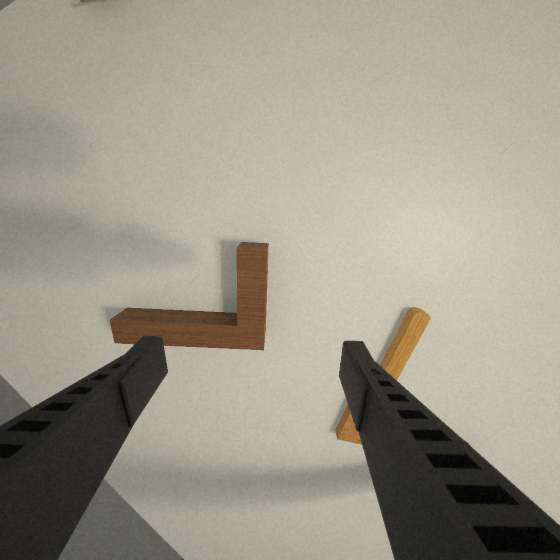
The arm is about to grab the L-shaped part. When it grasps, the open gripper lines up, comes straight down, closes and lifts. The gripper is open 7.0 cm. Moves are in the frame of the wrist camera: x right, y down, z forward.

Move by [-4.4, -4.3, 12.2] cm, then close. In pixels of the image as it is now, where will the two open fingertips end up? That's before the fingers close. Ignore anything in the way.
[182, 266] and [258, 268]

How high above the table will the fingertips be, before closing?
1.7 cm

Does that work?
No
